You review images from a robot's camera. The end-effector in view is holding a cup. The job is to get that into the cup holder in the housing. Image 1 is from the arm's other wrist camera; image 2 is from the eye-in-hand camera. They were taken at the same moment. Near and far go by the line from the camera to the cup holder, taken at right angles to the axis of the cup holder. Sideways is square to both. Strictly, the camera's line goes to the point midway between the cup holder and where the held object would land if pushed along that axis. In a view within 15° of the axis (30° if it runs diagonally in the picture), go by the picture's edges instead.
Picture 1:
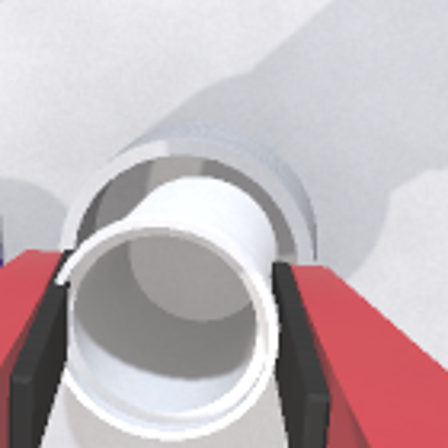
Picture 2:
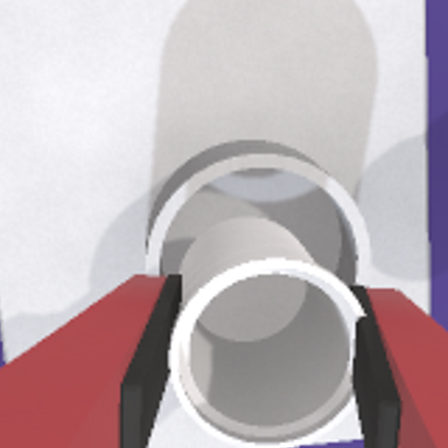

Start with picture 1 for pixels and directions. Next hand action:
It's lined up and straight, so push it straight in.
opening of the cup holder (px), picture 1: (183, 266)
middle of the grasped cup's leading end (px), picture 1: (199, 252)
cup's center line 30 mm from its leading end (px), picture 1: (164, 323)
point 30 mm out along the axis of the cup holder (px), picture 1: (145, 340)
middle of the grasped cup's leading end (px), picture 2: (245, 282)
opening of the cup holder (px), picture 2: (259, 265)
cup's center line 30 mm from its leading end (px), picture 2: (269, 349)
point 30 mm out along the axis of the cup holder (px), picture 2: (286, 329)
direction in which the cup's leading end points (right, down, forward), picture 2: [-0.08, -0.24, 0.97]
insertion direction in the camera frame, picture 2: [-0.08, -0.24, 0.97]
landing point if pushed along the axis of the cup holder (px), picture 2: (245, 280)
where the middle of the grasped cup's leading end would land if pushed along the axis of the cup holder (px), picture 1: (200, 250)
